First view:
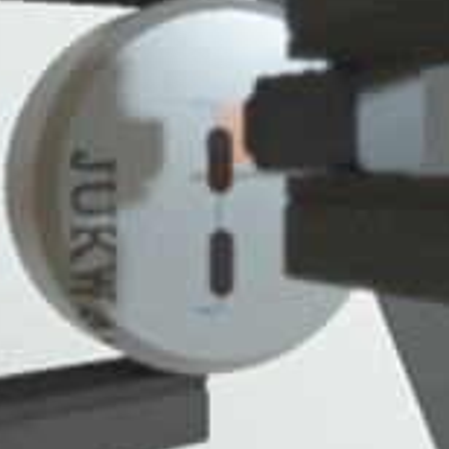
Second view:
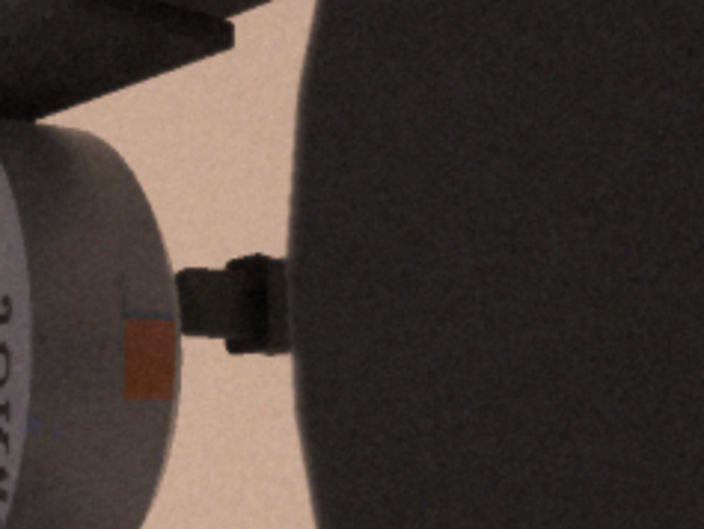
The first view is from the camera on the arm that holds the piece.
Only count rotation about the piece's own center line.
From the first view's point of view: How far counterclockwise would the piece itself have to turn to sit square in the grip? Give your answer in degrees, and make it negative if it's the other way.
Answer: 0.0
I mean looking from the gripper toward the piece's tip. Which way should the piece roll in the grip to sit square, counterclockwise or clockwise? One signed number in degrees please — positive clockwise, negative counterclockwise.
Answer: 0.0
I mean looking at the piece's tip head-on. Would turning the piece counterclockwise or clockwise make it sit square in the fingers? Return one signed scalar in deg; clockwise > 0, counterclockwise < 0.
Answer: 0.0
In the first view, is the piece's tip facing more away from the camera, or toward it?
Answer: away
